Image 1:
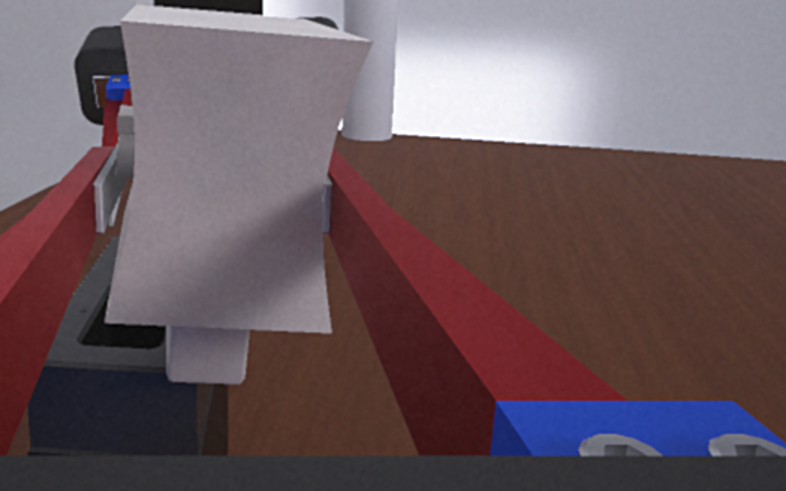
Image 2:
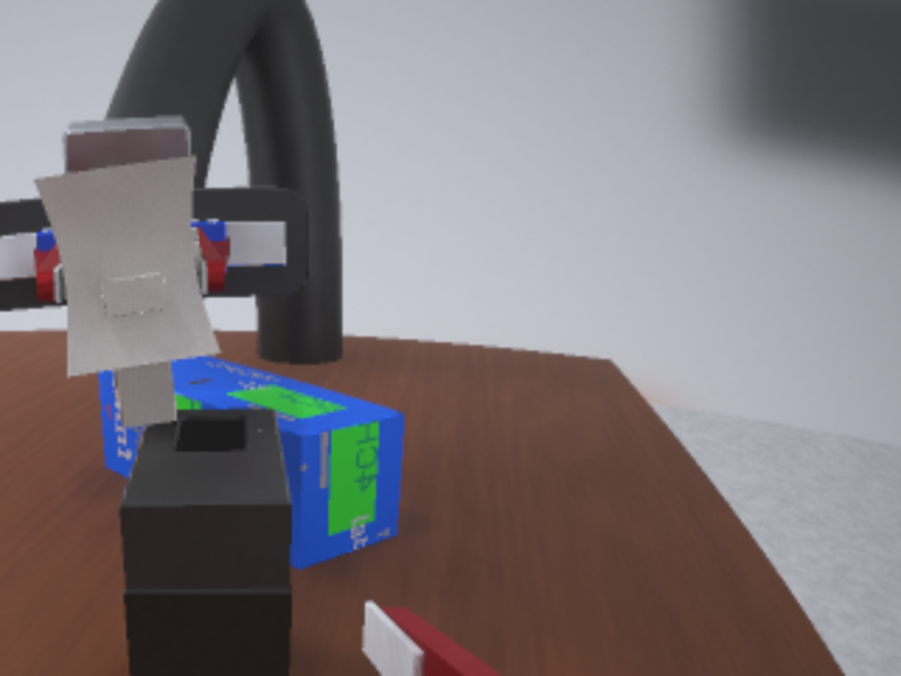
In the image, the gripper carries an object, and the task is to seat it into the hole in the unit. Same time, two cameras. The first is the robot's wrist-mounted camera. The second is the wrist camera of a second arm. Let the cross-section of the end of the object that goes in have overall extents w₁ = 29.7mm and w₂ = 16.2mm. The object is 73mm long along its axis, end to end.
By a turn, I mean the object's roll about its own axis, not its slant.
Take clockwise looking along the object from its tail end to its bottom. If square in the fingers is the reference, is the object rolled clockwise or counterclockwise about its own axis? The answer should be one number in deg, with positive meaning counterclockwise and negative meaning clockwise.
+4
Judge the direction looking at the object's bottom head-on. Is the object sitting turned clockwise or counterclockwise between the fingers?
Clockwise
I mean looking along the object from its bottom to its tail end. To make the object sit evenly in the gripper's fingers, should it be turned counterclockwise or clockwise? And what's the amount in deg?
Counterclockwise, 4°
